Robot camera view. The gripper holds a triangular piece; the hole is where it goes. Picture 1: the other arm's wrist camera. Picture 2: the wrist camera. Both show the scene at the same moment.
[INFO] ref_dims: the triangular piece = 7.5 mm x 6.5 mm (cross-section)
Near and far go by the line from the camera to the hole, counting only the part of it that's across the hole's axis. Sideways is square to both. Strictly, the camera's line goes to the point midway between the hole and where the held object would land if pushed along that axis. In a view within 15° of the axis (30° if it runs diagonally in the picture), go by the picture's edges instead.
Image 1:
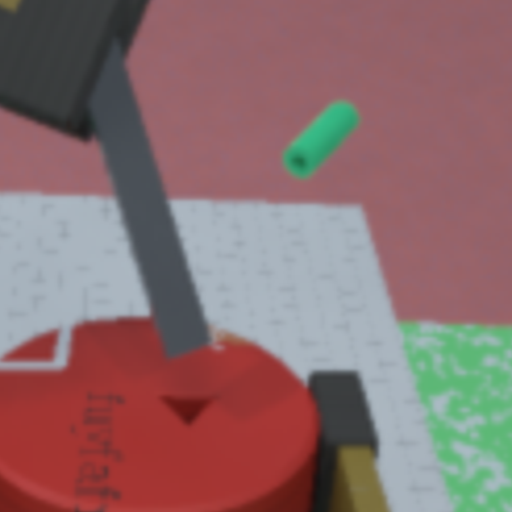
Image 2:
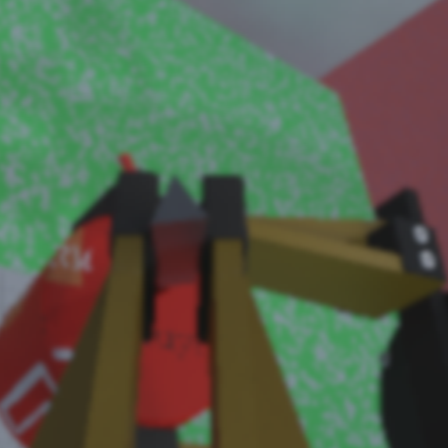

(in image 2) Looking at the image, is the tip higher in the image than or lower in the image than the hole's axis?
lower
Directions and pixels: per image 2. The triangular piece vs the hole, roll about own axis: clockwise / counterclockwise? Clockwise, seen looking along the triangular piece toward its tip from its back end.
clockwise
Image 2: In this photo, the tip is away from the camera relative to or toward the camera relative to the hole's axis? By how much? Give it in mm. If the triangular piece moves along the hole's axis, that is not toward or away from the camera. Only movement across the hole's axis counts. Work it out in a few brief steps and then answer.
Image 2: tip at [176, 275], hole at [150, 285]
Image 1: tip at [182, 353], hole at [187, 403]
Let g be the gap along the axis, d the offset away from image 2's camera, and s the offset downward in image 2
s ≈ 2.1 mm
In image 2 it looks 5.7 mm out along the axis: 0.57 g + 0.82 d - 0.01 s = 5.7
In image 1 it looks 6.5 mm out along the axis: 0.83 g - 0.37 d - 0.42 s = 6.5
Solving: g = 9.2 mm, d = 0.6 mm
Answer: away, 0.6 mm
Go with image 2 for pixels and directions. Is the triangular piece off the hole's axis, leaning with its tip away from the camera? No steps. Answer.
yes
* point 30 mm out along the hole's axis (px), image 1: [196, 201]
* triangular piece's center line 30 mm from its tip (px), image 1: [114, 137]
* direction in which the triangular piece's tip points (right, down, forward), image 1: [0.30, 0.95, -0.06]
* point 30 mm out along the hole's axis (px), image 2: [213, 226]
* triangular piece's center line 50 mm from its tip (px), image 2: [177, 239]
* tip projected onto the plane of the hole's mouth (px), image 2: [158, 291]
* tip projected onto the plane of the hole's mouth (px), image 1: [179, 411]
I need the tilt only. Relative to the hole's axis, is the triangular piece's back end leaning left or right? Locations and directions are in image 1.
left
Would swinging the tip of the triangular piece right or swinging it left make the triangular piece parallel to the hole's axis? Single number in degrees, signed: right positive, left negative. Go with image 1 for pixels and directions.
-20
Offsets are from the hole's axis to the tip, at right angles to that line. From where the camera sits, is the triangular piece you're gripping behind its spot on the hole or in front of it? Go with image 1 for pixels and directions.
In front
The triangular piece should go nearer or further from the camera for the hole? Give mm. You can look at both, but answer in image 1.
Further, 1.9 mm.
